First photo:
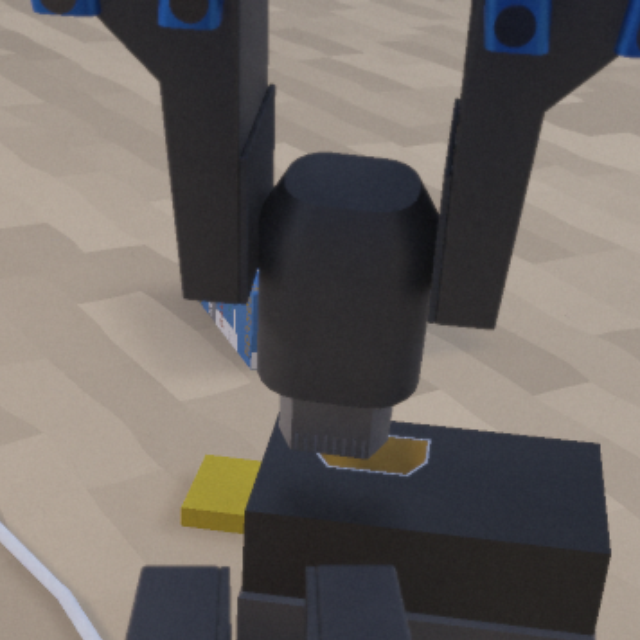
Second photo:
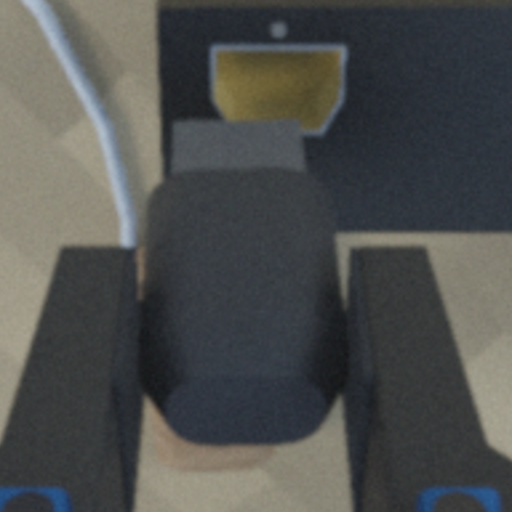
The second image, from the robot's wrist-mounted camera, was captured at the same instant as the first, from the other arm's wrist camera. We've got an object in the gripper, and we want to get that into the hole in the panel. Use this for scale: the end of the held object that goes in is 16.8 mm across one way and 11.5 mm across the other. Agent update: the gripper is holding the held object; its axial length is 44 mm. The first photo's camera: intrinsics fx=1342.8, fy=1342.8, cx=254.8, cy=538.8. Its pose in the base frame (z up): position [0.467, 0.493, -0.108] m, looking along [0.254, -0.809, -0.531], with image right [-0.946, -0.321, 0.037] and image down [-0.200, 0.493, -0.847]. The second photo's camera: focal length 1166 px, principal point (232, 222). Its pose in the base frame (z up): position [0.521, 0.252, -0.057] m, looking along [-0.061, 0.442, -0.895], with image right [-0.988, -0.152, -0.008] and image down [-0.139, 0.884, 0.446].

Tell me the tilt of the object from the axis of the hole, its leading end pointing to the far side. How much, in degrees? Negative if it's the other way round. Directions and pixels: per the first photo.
17

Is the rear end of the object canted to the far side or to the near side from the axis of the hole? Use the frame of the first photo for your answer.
Near side

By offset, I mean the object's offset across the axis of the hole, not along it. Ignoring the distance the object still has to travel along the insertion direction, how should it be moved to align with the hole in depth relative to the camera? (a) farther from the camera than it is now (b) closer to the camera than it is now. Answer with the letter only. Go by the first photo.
a

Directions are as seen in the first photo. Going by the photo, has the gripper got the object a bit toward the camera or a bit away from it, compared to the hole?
A bit toward the camera, 6.1 mm.

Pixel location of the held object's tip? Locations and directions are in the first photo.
(334, 429)

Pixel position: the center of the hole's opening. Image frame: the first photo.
(371, 452)

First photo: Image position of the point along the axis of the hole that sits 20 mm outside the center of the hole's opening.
(382, 336)

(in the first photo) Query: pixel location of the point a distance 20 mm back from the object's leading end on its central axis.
(341, 328)

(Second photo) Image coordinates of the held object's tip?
(237, 152)

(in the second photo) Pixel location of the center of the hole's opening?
(277, 91)

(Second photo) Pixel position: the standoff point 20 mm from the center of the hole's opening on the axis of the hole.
(282, 146)

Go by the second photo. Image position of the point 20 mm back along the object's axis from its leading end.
(240, 255)

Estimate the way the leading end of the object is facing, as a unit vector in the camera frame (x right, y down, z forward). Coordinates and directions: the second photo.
[-0.02, -0.68, 0.73]

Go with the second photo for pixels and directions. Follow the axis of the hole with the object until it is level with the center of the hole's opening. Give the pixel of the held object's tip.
(237, 134)

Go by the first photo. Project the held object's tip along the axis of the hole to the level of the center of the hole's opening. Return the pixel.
(331, 467)
